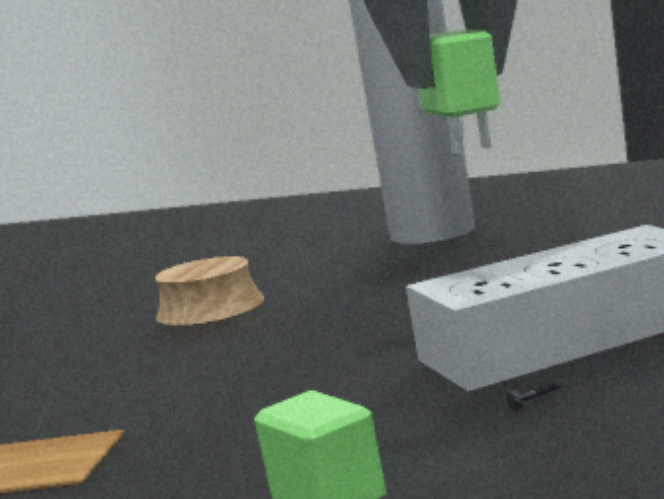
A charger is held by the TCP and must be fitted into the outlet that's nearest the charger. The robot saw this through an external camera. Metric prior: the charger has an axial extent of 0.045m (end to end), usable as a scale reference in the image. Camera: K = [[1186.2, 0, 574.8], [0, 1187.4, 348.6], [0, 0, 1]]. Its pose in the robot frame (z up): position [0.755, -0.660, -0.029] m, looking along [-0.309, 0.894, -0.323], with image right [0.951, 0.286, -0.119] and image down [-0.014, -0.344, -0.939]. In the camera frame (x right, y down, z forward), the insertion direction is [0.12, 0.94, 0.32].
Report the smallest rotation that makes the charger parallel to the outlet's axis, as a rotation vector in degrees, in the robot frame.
[0, 0, 0]

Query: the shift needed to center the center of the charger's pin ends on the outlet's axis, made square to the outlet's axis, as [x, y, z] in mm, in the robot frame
[0.0, 0.0, 0.0]

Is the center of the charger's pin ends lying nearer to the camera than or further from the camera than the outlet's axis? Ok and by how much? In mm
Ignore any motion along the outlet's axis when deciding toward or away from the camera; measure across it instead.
Unclear from this view: probably between 5 mm nearer and 9 mm further. I'd look again from closer, or from another side.

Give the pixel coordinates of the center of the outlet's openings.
(486, 286)

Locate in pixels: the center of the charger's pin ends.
(466, 150)

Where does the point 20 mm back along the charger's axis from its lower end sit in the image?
(459, 99)

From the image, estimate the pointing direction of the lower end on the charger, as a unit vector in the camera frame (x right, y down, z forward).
[0.12, 0.94, 0.32]

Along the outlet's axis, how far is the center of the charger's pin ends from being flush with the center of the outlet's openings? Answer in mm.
56 mm

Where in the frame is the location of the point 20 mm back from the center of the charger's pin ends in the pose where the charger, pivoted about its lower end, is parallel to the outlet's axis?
(459, 99)

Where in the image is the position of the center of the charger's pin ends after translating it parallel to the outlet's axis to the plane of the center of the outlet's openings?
(486, 286)
